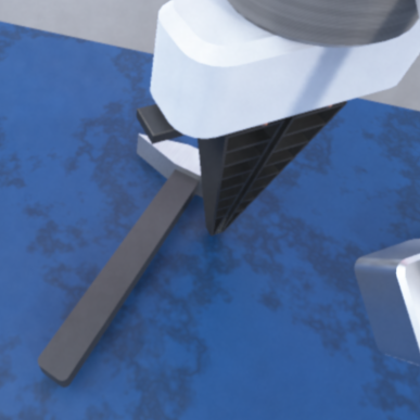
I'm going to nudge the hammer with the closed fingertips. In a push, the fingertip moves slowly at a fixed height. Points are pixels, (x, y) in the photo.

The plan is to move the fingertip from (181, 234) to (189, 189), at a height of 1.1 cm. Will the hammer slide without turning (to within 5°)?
No
